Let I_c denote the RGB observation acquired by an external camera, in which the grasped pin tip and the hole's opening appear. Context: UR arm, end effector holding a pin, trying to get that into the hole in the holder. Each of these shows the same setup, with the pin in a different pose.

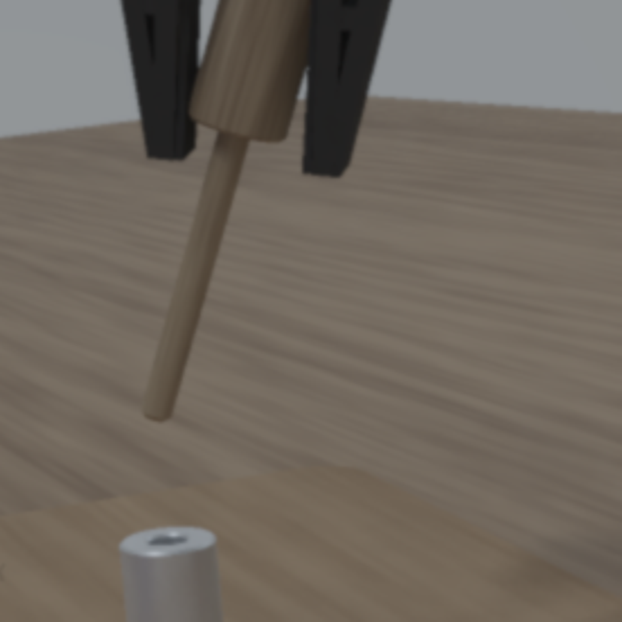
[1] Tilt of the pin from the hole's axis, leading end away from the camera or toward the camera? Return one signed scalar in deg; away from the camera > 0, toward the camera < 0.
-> 6

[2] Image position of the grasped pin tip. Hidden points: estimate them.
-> (154, 418)

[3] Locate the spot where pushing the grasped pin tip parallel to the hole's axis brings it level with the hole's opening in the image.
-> (165, 539)

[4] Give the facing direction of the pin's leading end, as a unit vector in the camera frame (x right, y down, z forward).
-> [-0.24, 0.93, 0.29]

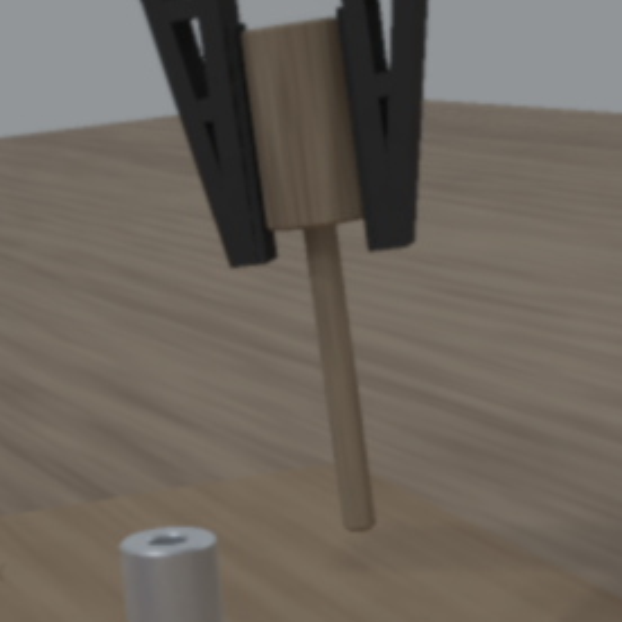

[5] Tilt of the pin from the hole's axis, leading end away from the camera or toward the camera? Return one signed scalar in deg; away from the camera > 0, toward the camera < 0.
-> -3

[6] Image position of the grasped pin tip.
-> (360, 529)

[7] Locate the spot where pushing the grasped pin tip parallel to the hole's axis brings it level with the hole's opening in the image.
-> (361, 538)

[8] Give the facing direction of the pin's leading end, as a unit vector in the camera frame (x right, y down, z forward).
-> [0.15, 0.98, 0.12]

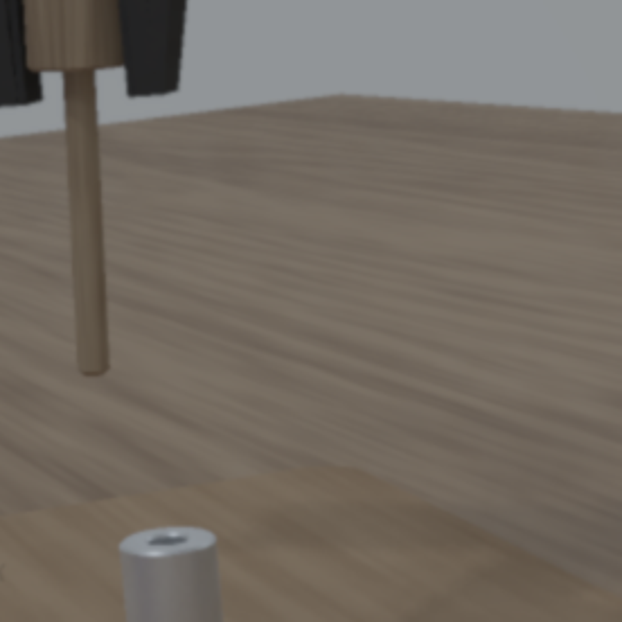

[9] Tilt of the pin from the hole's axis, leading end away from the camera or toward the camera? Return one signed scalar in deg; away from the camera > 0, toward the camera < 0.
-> 1

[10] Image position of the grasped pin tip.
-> (94, 374)

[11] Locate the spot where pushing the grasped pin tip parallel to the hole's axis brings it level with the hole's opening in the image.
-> (110, 547)

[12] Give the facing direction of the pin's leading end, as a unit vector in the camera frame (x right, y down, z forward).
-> [0.06, 0.98, 0.20]
